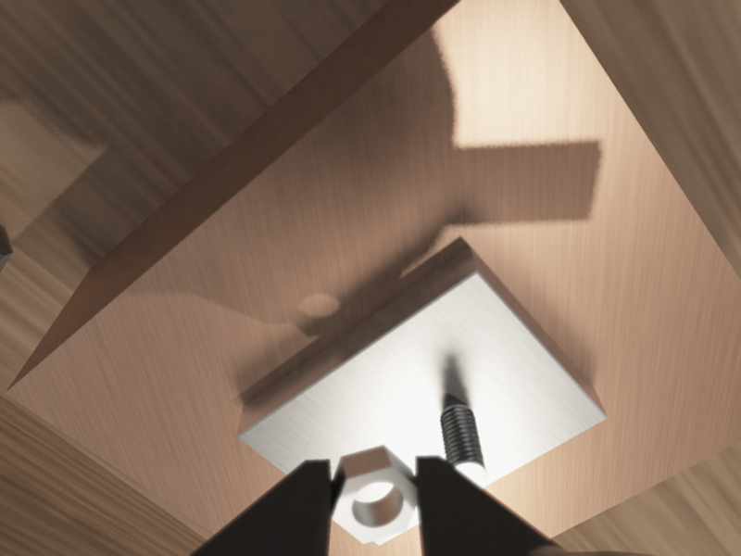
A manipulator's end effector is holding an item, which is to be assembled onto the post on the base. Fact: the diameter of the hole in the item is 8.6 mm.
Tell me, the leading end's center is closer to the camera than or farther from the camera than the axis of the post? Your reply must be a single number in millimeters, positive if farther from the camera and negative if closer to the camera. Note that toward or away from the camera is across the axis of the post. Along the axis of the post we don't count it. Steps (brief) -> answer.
Leading end at (369, 480), post at (467, 476)
Gap along the axis ≈ 12.4 mm
Pushed straight on, it lands at (369, 428)
Its miss has a component of 56.5 px closer to the camera
Scale that way ≈ 3.82 px/mm
Offset = 56.5 / 3.82 = 14.8 mm
Answer: -14.8
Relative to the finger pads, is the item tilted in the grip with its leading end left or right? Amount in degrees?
left, 11°
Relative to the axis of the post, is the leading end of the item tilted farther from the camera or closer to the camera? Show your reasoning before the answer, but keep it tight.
If it were straight, the item would be seen about 48° from end-on
It's seen about 37° from end-on
Its tail end leans 48 - 37 = 11° closer to the camera, so its leading end points farther from the camera
Answer: farther
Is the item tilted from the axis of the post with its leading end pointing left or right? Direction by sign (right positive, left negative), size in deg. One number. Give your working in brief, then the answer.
Leading end at (369, 480)
10 mm back along its center line: (381, 518)
If it were straight, that would be at (370, 529)
The difference has a component of 13.0 px right
At about 6.43 px/mm, that's 13.0 / 6.43 = 2.0 mm
Its tail end leans asin(2.0 / 10) = 12° that way, so its leading end points left
Answer: -12
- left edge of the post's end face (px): (447, 478)
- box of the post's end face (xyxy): [447, 462, 487, 490]
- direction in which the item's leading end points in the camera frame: [-0.19, -0.33, 0.92]
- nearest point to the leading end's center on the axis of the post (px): (476, 529)
